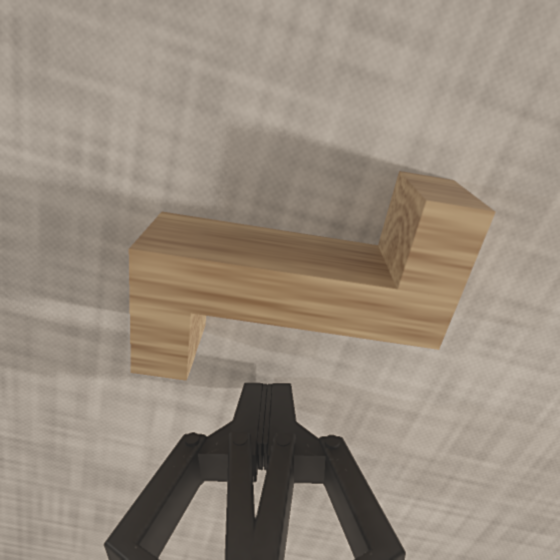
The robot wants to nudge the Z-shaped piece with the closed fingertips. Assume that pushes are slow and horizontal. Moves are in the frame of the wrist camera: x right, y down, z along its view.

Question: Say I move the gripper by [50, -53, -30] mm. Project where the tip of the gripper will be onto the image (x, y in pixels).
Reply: [427, 251]

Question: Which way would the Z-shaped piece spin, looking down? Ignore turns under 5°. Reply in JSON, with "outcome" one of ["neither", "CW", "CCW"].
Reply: {"outcome": "CCW"}
